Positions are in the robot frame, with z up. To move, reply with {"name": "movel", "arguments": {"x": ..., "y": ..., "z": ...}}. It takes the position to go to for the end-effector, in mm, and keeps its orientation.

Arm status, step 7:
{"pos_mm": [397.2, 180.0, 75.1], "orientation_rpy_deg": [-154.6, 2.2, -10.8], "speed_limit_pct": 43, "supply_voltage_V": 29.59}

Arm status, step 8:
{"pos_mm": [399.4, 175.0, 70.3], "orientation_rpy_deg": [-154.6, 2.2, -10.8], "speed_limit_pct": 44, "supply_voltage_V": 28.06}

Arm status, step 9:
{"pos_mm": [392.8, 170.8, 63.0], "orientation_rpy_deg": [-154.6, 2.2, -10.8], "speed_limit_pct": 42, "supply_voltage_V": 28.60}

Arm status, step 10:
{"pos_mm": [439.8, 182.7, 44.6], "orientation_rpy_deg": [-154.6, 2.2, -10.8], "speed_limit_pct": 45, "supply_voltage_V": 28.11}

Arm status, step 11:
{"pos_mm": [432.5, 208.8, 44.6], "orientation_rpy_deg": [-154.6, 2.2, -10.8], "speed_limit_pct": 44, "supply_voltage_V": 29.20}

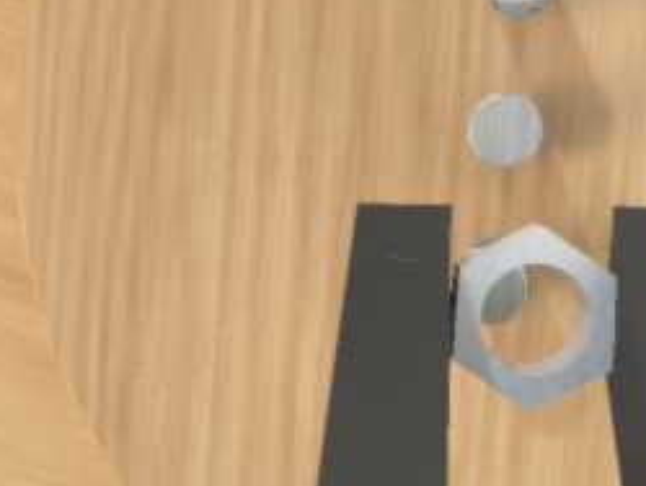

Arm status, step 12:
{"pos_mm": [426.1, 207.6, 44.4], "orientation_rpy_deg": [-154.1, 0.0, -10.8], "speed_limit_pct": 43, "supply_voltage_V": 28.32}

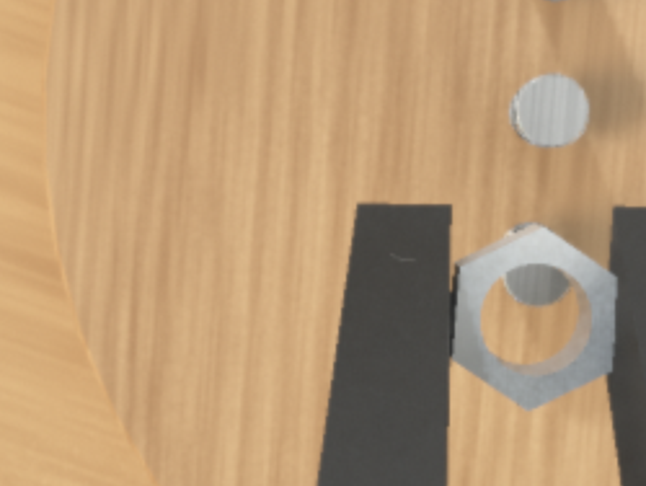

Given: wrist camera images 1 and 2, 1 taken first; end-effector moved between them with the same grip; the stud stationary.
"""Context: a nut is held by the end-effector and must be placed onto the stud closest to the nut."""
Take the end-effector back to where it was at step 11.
{"name": "movel", "arguments": {"x": 432.5, "y": 208.8, "z": 44.6}}
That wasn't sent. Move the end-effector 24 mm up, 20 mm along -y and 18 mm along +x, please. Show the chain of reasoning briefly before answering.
Now at [426.1, 207.6, 44.4]
Move by [18.0, -20.0, 24.0]
x: 426.1 + 18.0 = 444.1
y: 207.6 - 20.0 = 187.6
z: 44.4 + 24.0 = 68.4
Answer: {"name": "movel", "arguments": {"x": 444.1, "y": 187.6, "z": 68.4}}
